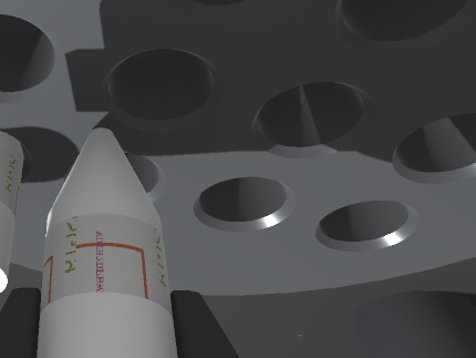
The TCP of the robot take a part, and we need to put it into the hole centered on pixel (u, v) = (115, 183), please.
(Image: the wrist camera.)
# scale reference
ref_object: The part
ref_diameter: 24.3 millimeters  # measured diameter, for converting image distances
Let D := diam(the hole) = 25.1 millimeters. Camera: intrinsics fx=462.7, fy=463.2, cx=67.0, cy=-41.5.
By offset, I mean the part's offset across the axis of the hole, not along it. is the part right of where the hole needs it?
no
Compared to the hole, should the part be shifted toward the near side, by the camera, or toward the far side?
Toward the far side, 23.4 mm.
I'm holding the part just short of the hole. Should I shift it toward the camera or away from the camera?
I should shift it away from the camera.
